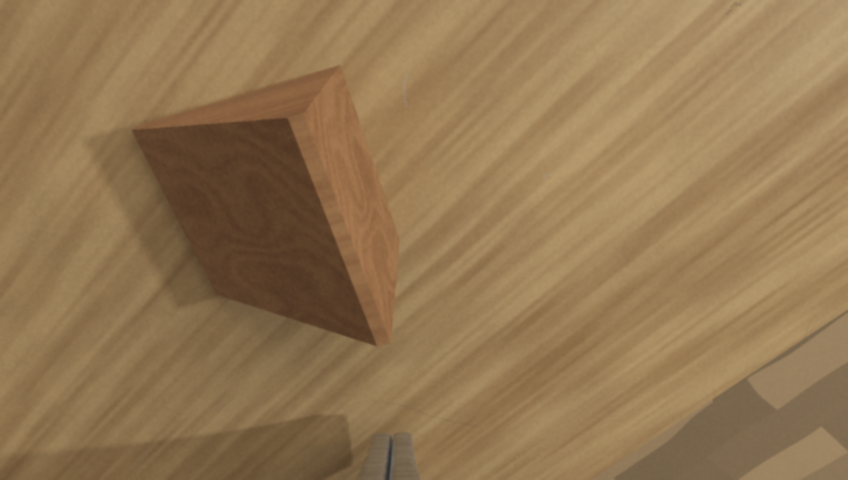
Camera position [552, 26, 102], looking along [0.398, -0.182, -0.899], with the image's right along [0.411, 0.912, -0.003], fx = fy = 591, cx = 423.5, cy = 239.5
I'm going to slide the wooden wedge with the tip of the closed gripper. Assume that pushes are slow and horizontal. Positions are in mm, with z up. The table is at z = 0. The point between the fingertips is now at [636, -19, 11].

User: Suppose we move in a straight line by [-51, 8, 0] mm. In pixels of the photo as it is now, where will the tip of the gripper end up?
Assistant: [306, 245]

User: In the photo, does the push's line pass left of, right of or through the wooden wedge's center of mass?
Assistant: Through it

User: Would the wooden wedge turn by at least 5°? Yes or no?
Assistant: No
